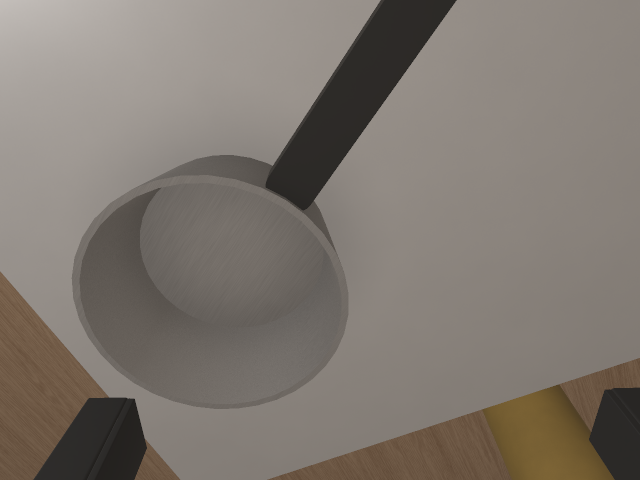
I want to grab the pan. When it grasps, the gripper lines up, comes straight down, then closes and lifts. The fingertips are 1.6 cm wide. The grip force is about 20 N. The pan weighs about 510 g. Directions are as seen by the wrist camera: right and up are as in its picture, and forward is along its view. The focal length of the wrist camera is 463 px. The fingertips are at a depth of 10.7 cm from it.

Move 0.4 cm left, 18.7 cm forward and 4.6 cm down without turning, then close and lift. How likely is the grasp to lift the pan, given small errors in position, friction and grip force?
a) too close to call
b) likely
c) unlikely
c

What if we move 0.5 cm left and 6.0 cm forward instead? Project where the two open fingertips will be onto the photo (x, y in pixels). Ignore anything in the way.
(193, 356) and (483, 351)

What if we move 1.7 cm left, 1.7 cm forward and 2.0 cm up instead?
(105, 323) and (495, 316)

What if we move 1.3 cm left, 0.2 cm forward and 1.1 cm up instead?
(90, 374) and (534, 365)
